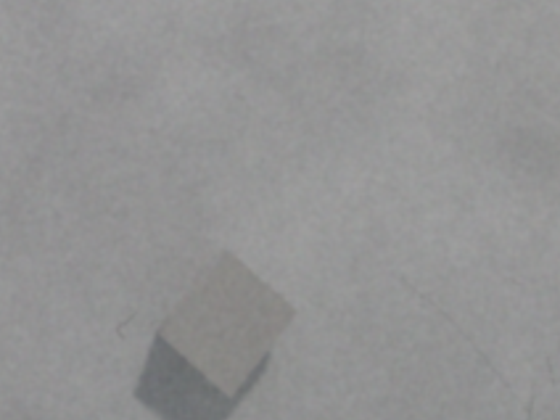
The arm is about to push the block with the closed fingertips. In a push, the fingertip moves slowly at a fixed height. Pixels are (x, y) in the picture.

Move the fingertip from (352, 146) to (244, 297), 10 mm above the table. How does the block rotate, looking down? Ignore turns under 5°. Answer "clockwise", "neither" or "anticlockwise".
neither
